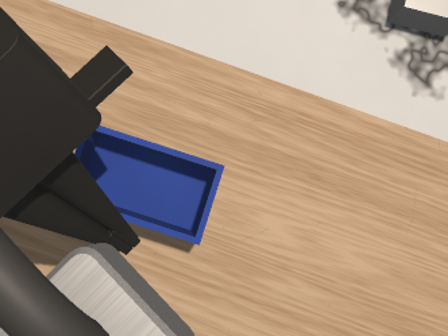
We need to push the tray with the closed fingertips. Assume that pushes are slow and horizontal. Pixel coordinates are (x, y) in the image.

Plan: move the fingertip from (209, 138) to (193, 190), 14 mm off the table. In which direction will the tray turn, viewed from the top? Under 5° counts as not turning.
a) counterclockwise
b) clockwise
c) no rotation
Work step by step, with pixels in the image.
In the image, it goes mostly down.
The center of mass is at (145, 182).
The push's line passes right of the center of mass.
Pushing down, right of the center of mass, turns it clockwise.
Answer: b
